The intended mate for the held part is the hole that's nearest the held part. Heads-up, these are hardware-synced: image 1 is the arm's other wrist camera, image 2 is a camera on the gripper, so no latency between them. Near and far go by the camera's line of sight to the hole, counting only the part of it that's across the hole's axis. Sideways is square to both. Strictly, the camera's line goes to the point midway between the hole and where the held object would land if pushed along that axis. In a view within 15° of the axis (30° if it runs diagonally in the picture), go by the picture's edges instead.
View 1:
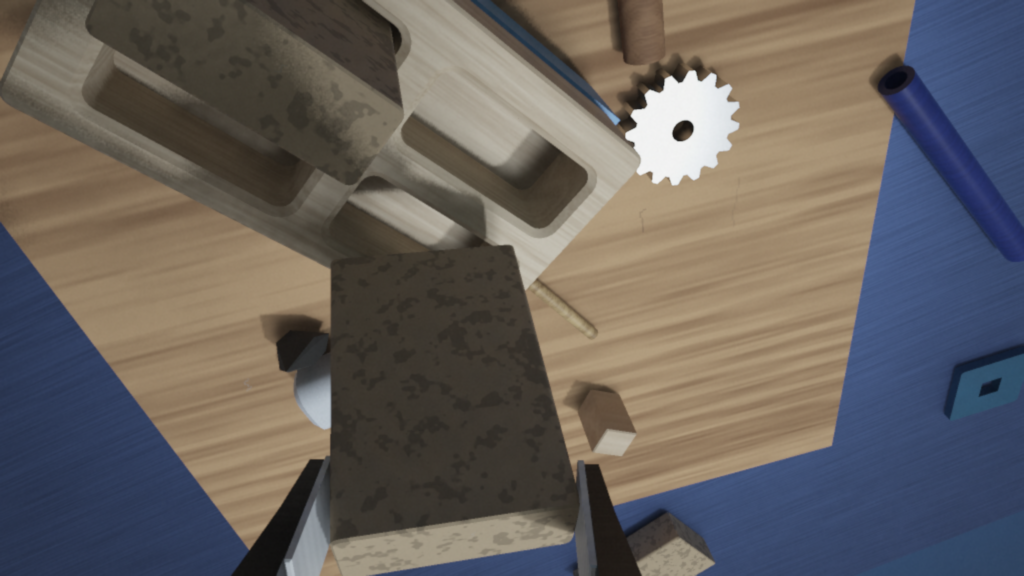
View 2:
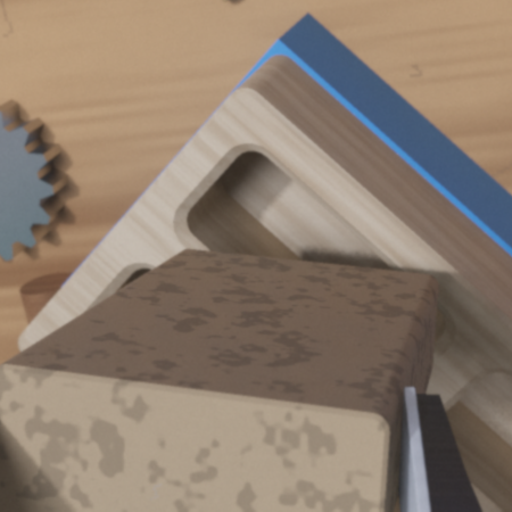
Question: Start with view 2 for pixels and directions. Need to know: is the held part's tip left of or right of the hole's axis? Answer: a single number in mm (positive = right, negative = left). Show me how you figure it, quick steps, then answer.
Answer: Tip at (303,311), hole at (312,276)
Gap along the axis ≈ 12.8 mm
Pushed straight in, it lands at (317,281)
Its miss has a component of 6.6 px right
Scale that way ≈ 5.4 px/mm
Offset = 6.6 / 5.4 = 1.2 mm
=> 1.2
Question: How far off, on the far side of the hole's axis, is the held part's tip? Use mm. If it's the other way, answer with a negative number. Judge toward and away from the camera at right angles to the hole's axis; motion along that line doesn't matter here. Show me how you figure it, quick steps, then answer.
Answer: View 2: tip at (303,311), hole at (312,276)
View 1: tip at (425,274), hole at (425,251)
Let g be the gap along the axis, d the offset away from view 2's camera, and s the offset to the right in view 2
s ≈ 1.2 mm
In view 2 it looks 6.0 mm out along the axis: 0.45 g + 0.89 d - 0.01 s = 6.0
In view 1 it looks 6.2 mm out along the axis: 0.54 g - 0.76 d - 0.37 s = 6.2
Solving: g = 12.7 mm, d = 0.3 mm
=> 0.3
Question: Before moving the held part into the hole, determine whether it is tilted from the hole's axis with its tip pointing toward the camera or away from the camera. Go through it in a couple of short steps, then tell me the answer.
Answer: Tip at (303,311)
50 mm back along its center line: (228,404)
If it were straight, that would be at (226,476)
The difference has a component of 60.2 px toward the camera
At about 6.47 px/mm, that's 60.2 / 6.47 = 9.3 mm
Its rear end leans asin(9.3 / 50) = 11° that way, so its tip points away from the camera
=> Away
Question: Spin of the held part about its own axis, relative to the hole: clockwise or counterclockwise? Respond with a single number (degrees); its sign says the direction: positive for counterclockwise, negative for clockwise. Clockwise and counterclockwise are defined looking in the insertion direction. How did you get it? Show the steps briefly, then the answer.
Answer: Across its tip, its midline runs from (179,296) to (433,326)
Matched to the hole, that would run from (211,220) to (397,404)
So it's rolled about 39° counterclockwise
=> 39
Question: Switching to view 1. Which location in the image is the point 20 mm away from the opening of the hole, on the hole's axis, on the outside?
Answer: (431,292)
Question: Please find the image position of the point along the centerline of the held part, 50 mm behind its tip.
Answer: (447,443)
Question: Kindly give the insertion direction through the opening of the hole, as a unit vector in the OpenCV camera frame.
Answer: [-0.19, -0.58, 0.80]
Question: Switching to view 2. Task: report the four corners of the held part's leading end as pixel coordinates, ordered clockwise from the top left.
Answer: (182,250), (436,277), (429,374), (176,343)
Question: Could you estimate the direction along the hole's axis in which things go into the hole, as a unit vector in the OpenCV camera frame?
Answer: [0.21, -0.26, 0.94]
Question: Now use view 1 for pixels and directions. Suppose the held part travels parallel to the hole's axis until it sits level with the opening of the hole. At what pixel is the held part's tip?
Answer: (421,248)
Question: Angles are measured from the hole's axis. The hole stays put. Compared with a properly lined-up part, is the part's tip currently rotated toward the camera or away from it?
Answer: The tip is rotated 12° toward the camera.
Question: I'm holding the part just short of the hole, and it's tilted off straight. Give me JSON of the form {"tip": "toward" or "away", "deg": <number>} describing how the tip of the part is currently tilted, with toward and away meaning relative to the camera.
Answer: {"tip": "toward", "deg": 12}
